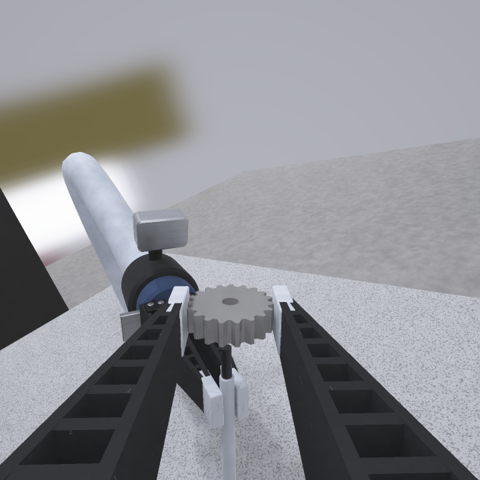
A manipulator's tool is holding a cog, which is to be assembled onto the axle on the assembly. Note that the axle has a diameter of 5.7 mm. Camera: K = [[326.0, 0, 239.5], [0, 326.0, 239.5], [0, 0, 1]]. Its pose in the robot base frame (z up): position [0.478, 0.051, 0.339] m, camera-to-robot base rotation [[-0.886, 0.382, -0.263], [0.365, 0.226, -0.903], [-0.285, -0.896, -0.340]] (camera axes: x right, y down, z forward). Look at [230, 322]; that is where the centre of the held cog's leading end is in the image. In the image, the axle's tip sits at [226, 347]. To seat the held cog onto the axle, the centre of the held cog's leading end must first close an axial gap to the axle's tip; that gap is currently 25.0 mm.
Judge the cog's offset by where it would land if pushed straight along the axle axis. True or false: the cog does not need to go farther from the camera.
False

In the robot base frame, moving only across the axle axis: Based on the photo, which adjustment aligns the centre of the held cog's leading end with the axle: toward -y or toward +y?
-y

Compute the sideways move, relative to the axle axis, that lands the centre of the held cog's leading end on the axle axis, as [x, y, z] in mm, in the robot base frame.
[-4.0, -19.8, -1.2]

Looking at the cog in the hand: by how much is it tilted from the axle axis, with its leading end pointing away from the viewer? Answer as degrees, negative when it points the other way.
0.5

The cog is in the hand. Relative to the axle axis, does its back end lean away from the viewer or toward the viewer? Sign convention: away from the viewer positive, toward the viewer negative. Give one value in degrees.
-0.5

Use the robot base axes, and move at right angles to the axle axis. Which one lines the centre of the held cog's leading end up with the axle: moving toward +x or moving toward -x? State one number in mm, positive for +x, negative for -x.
-4
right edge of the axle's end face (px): [231, 347]
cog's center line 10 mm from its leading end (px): [230, 302]
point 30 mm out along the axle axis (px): [224, 294]
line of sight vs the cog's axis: 61.0°
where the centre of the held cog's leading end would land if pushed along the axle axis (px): [231, 371]
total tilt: 1.0°
